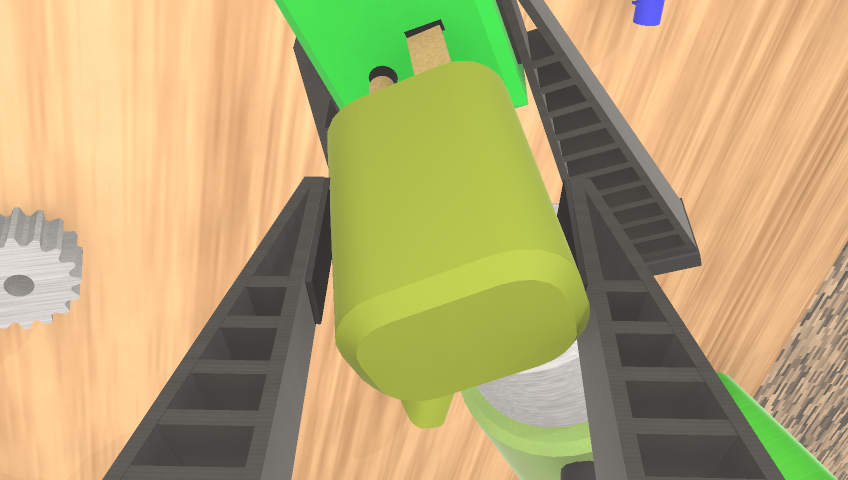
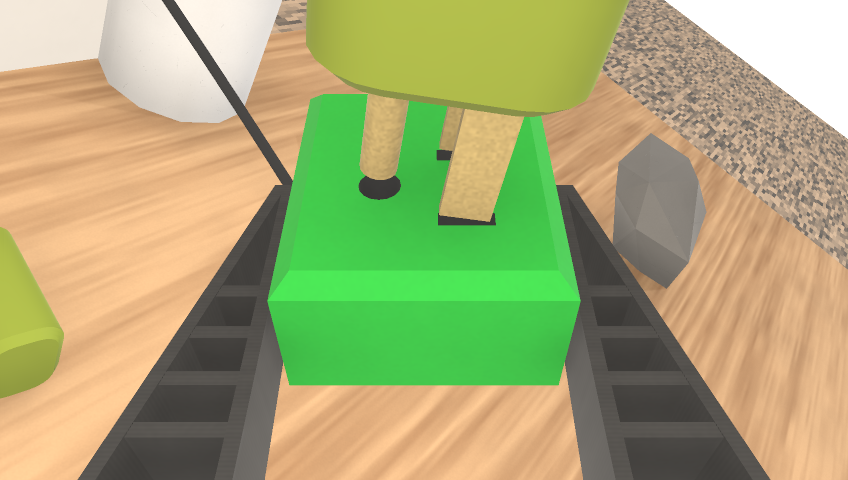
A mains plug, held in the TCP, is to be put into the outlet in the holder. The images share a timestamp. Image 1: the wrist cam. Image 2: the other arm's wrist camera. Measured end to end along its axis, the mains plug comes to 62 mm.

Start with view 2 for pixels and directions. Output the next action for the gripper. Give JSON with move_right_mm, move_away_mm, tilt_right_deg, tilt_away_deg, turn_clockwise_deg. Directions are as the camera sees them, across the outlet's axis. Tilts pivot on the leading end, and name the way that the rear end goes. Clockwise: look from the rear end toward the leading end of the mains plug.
{"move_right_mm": 0.2, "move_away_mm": 0.0, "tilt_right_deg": -9, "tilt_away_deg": 1, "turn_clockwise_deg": -1}
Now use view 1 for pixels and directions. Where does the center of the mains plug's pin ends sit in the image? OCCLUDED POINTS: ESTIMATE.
[410, 73]
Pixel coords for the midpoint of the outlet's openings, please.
[411, 68]
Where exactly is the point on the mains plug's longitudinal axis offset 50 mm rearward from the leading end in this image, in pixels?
[452, 272]
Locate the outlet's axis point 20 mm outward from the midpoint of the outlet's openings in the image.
[406, 136]
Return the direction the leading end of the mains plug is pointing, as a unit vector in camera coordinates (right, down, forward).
[-0.13, -0.70, 0.70]
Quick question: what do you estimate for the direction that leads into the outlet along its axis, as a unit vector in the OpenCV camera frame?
[0.03, -0.74, 0.68]
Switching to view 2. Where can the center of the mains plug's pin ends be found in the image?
[423, 176]
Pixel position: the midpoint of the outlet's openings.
[425, 185]
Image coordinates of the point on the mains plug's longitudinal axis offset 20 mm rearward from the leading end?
[453, 36]
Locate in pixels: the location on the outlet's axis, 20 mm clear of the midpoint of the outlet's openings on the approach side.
[425, 45]
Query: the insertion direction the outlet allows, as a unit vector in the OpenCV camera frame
[0.00, 0.70, 0.71]
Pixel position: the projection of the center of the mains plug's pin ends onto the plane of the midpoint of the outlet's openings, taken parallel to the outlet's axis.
[423, 185]
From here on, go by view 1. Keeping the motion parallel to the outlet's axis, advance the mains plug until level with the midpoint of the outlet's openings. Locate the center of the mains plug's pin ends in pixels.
[410, 69]
